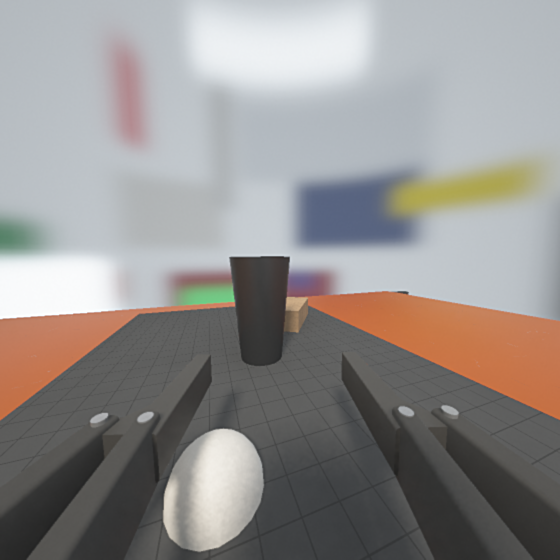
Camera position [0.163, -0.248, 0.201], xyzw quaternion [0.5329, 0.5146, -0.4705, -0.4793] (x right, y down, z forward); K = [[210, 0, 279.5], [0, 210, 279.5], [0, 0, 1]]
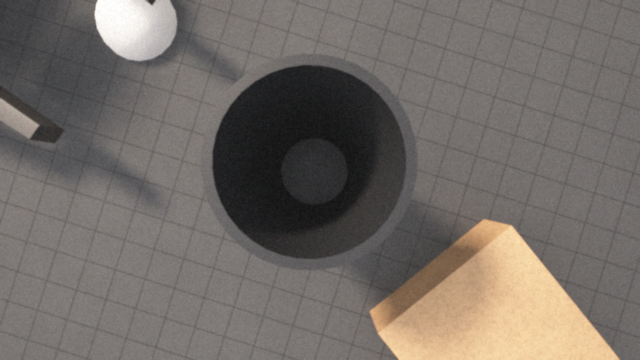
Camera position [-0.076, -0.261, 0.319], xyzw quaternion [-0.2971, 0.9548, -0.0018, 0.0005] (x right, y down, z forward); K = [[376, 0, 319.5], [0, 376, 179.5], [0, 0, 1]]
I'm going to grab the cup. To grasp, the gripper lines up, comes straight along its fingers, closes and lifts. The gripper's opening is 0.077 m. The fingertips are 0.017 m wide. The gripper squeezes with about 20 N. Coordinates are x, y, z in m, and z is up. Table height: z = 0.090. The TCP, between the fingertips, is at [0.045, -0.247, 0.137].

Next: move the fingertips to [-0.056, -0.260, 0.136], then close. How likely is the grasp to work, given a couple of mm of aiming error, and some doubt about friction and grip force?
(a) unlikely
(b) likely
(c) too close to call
c
